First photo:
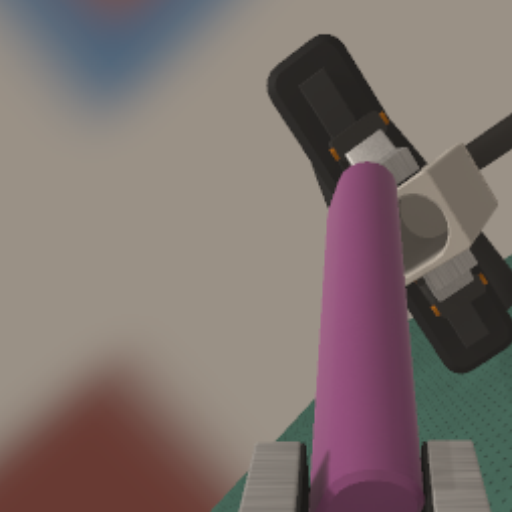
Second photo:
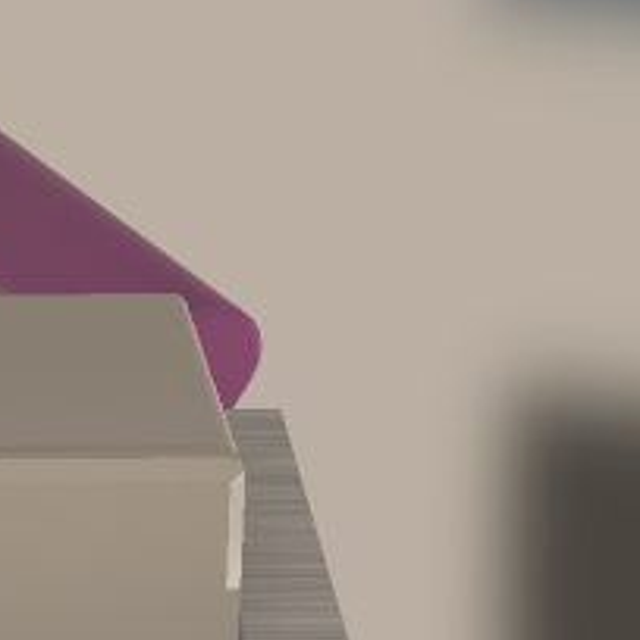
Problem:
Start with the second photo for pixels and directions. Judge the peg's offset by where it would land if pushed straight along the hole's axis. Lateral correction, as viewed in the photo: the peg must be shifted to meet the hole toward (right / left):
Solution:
Left
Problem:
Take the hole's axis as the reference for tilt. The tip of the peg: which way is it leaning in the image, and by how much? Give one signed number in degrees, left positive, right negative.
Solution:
-21°
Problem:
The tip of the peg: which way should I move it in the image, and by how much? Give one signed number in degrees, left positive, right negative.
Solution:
21°
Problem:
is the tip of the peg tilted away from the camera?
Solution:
yes
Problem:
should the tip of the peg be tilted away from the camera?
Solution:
no
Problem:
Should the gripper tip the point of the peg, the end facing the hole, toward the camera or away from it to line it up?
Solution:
Toward the camera
